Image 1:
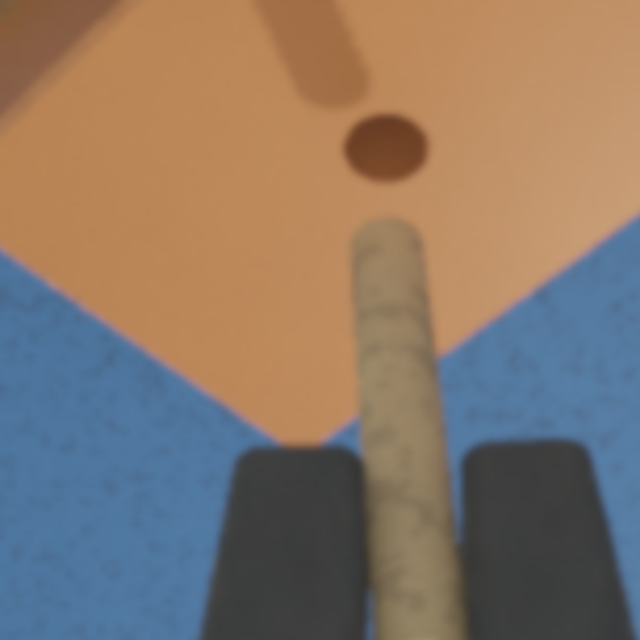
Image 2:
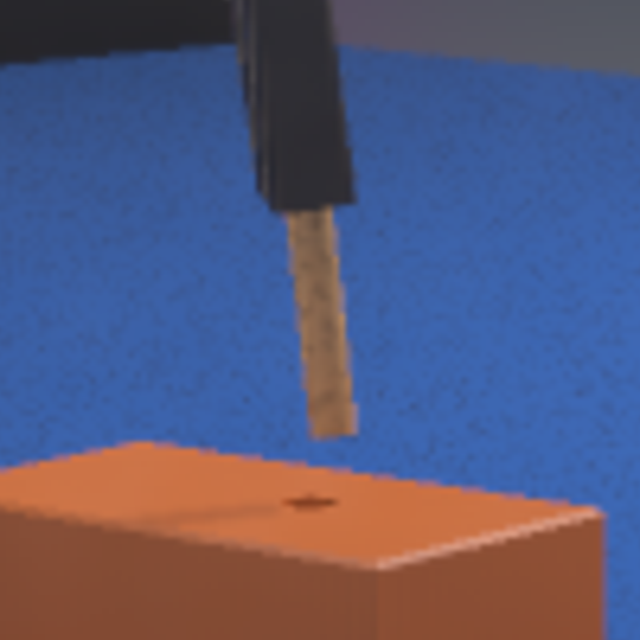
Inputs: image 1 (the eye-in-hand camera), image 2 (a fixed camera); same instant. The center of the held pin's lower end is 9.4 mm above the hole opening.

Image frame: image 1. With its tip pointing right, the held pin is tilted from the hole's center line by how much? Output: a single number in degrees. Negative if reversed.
-2
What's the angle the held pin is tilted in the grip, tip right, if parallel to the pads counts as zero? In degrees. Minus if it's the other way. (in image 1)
-3
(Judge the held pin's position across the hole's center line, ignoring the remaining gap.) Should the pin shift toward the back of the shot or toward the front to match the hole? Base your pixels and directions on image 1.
Toward the front
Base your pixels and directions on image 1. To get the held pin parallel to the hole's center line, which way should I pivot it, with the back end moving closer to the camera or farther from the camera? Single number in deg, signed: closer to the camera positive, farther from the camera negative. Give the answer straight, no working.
-5
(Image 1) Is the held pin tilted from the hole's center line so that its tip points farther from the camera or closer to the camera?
farther
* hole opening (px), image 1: (386, 148)
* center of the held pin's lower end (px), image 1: (386, 248)
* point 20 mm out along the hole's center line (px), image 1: (388, 299)
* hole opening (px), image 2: (309, 502)
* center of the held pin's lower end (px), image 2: (333, 434)
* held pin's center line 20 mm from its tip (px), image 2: (317, 288)
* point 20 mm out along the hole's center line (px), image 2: (307, 358)
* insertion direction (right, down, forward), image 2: [0.00, 0.96, 0.27]
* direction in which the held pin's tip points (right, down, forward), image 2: [0.10, 0.97, 0.23]
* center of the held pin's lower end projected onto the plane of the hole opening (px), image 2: (334, 502)
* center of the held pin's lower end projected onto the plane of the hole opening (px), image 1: (385, 180)
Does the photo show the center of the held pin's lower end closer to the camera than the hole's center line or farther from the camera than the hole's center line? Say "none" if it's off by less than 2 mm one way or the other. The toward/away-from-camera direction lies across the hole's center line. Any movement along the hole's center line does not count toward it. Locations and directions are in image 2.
none
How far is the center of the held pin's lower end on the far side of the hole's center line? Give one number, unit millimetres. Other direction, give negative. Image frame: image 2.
0.2
